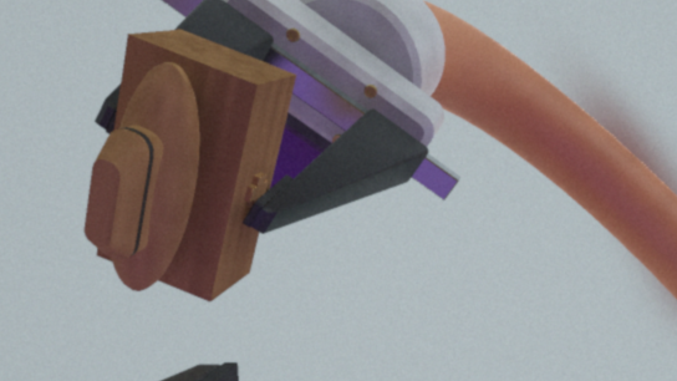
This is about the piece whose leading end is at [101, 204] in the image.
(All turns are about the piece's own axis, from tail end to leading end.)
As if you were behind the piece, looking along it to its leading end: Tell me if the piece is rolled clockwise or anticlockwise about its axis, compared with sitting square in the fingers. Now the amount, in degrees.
16.9° clockwise

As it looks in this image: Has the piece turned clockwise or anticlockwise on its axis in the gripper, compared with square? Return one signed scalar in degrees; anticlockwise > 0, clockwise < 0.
16.9

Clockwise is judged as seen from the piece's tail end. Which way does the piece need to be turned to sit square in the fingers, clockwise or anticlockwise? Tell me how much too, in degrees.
16.9° anticlockwise
